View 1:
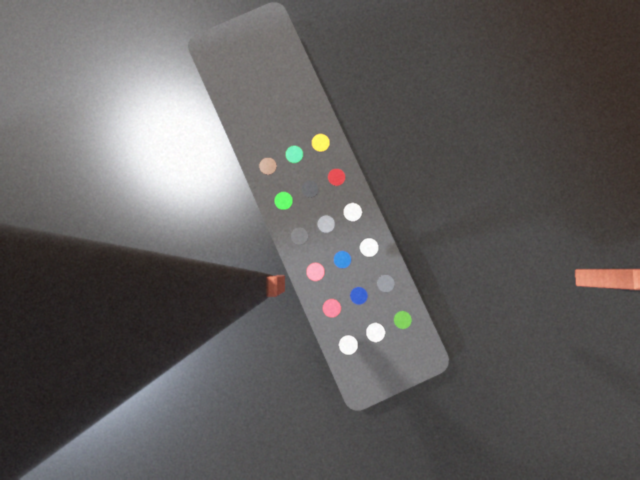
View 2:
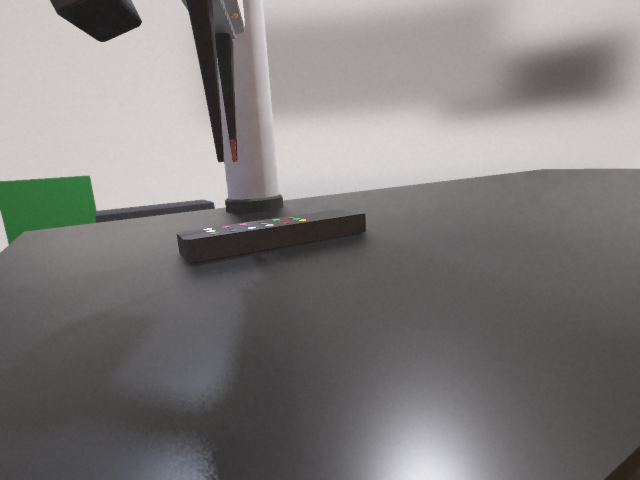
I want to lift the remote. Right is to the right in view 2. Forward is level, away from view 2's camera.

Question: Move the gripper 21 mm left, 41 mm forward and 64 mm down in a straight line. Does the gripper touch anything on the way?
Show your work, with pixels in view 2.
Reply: Path of the gripper's tip: (229, 161) to (224, 232)
Height above the table: 74 mm to 10 mm
After 70 mm, a finger hits the remote at (215, 233).
Answer: Yes.
